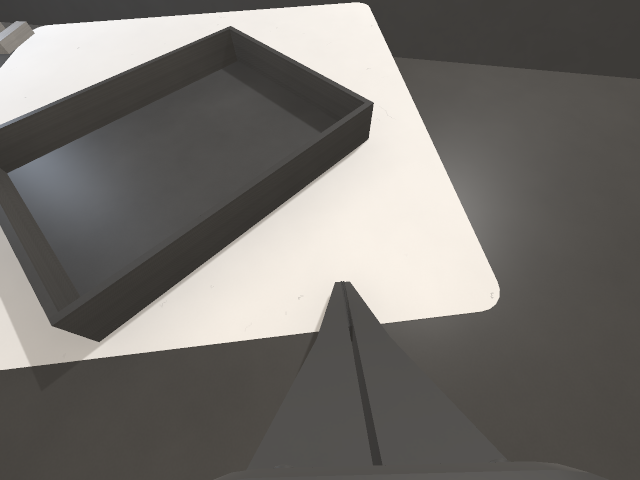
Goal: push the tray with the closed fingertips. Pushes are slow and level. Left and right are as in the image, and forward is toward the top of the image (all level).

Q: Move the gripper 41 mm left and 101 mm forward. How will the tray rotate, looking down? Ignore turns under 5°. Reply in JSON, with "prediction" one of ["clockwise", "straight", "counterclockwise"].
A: {"prediction": "counterclockwise"}

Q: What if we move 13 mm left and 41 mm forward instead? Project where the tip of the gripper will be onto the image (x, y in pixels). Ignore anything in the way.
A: [317, 220]

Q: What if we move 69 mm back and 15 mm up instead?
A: [352, 457]
